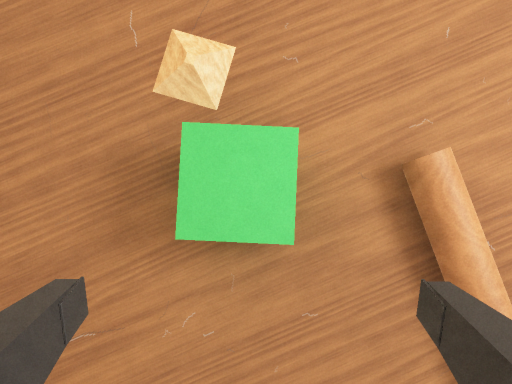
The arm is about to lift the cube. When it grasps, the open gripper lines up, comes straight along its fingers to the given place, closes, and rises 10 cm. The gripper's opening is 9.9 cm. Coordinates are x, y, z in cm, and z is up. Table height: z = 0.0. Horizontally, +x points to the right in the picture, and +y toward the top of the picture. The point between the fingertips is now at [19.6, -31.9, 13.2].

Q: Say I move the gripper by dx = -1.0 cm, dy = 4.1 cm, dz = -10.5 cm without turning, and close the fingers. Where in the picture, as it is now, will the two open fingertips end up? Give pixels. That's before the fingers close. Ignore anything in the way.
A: [147, 186] and [322, 187]

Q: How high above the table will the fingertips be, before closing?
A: 2.7 cm

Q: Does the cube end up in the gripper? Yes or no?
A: Yes
